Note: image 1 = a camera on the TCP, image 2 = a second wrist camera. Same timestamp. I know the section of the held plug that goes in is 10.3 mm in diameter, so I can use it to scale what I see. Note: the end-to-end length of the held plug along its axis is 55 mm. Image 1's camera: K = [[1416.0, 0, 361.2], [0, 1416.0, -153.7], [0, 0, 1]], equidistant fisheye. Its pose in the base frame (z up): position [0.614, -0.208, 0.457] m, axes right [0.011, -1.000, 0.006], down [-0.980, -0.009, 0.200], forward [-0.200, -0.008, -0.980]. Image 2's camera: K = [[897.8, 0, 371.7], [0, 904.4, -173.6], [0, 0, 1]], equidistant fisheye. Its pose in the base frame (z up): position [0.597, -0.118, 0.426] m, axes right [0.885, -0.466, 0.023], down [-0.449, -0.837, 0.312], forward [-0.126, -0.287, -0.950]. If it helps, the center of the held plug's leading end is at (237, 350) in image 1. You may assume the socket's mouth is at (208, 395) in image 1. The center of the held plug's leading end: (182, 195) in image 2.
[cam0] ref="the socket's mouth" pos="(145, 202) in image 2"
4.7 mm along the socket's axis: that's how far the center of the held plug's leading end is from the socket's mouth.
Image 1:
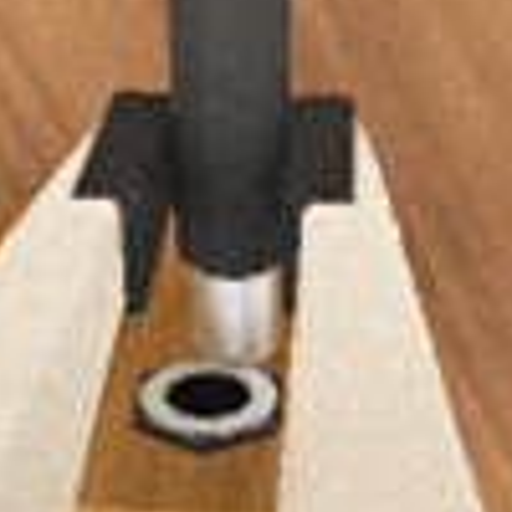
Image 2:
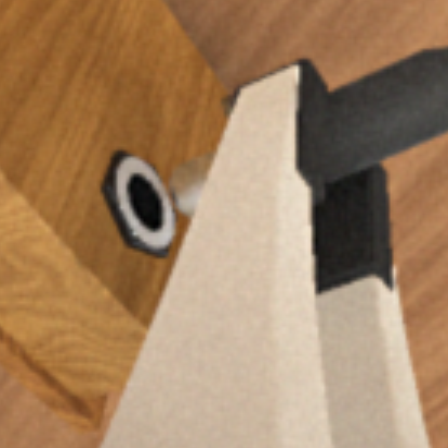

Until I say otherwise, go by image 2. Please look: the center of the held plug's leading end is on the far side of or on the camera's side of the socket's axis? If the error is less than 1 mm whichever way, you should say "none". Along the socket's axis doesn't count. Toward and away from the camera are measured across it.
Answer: far side
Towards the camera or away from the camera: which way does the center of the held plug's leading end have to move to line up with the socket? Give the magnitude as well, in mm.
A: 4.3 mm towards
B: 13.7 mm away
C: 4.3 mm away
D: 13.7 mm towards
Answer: A
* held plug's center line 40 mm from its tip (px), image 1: (229, 35)
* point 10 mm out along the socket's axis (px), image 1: (205, 324)
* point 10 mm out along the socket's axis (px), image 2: (194, 183)
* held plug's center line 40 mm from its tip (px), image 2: (393, 109)
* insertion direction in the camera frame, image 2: [-0.88, 0.45, 0.13]
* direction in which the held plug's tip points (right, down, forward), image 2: [-0.88, 0.45, 0.13]
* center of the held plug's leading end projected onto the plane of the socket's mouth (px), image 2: (160, 204)
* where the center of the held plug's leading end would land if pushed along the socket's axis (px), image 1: (238, 382)
